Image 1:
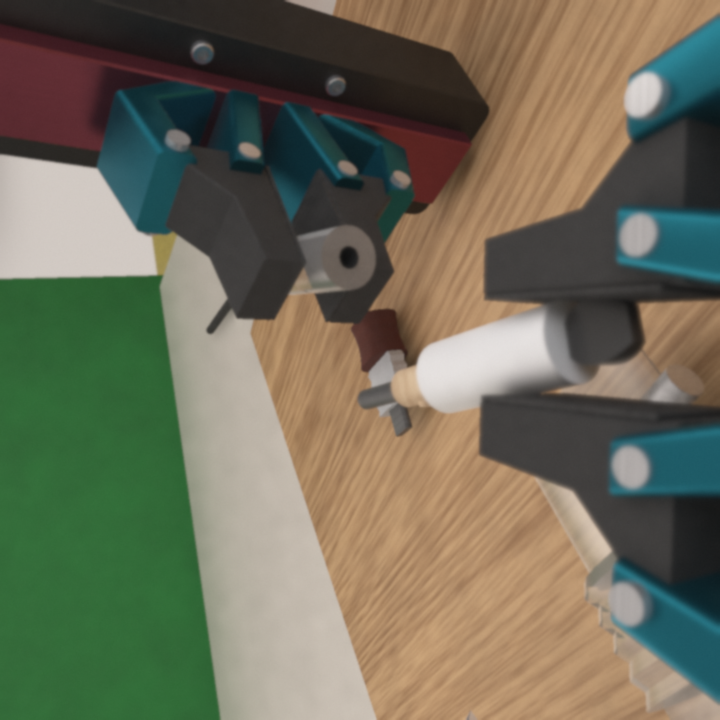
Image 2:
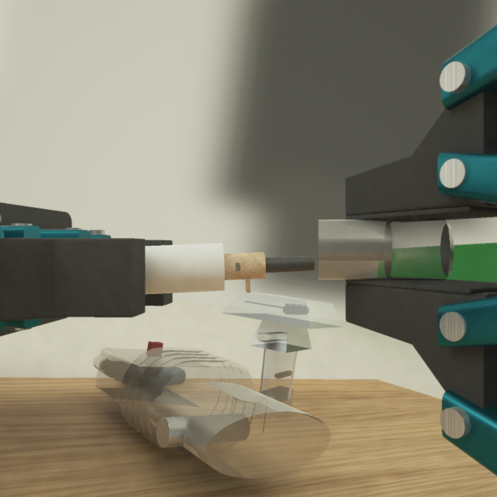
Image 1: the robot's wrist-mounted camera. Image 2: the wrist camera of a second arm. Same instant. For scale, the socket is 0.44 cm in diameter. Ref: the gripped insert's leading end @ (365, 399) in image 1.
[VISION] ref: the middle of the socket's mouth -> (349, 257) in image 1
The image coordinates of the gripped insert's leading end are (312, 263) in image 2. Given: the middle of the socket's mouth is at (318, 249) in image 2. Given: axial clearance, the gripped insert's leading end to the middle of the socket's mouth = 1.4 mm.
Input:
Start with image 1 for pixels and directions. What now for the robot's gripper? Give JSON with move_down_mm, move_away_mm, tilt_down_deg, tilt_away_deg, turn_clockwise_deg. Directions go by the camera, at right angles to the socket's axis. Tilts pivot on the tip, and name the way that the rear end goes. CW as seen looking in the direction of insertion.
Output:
{"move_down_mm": -27.4, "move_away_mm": -2.7, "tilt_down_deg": 14, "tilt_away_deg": -3, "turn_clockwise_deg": 0}
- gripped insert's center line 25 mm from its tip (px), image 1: (451, 375)
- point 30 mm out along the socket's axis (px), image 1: (450, 240)
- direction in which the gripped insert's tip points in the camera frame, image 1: [-0.56, 0.21, 0.80]
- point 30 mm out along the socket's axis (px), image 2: (177, 249)
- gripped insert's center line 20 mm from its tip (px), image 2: (236, 266)
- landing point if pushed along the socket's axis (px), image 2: (318, 263)
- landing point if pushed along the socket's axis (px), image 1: (361, 399)

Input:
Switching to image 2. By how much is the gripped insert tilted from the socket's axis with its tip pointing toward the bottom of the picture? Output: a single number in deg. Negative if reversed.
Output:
-2.4

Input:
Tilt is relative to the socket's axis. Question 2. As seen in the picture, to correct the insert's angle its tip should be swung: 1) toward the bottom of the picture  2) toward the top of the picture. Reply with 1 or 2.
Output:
1
